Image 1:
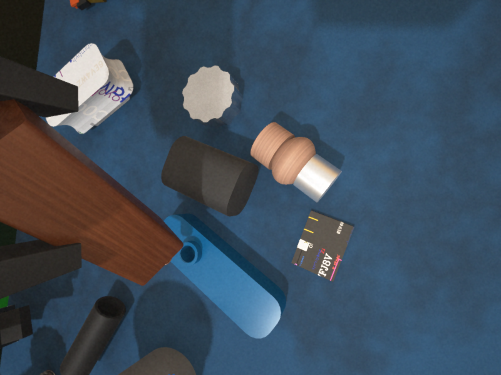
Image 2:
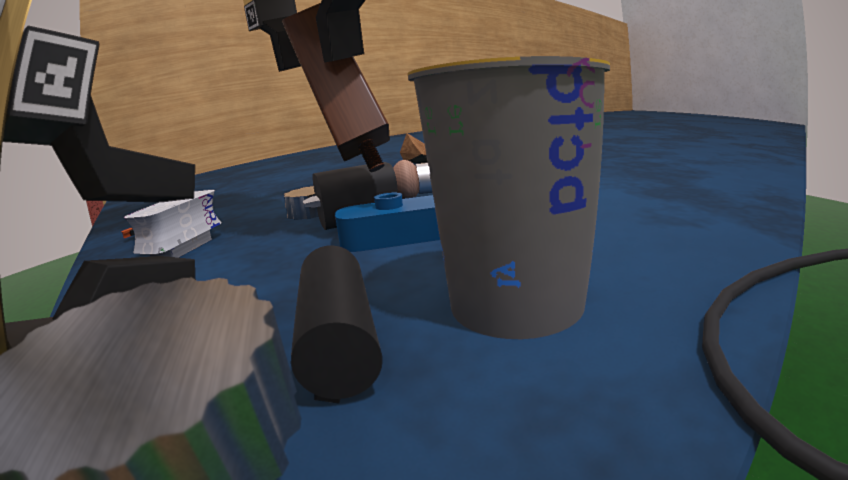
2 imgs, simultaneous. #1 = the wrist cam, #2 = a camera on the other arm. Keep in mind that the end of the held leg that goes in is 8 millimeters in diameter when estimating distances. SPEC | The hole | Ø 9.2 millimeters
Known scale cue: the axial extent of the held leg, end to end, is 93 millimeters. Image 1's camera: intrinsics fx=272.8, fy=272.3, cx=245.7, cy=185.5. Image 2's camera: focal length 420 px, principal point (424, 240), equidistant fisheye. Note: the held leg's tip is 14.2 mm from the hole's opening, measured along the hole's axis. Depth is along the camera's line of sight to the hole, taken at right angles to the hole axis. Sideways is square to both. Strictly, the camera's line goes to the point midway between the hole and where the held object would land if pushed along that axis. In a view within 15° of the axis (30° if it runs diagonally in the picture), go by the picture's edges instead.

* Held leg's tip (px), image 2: (377, 168)
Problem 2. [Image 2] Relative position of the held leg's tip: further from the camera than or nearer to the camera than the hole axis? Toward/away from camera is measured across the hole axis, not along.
Nearer
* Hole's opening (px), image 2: (387, 195)
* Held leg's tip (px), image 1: (165, 258)
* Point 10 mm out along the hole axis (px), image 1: (177, 257)
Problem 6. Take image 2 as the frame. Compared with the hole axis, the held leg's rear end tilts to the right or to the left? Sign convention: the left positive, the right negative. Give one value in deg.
+18.6
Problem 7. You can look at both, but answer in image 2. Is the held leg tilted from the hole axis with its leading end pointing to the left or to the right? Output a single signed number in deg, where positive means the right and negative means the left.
+18.6
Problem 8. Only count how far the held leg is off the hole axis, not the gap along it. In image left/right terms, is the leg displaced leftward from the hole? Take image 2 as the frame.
Yes
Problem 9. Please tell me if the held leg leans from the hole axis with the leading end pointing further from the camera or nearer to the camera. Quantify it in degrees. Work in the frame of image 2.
24.1° nearer
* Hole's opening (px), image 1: (187, 254)
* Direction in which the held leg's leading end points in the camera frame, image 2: [0.44, 0.90, -0.07]
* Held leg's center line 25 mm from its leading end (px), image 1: (137, 239)
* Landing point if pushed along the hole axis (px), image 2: (380, 197)
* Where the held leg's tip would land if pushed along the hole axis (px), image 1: (180, 253)
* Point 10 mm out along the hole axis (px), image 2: (385, 175)
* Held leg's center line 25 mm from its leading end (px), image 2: (355, 124)
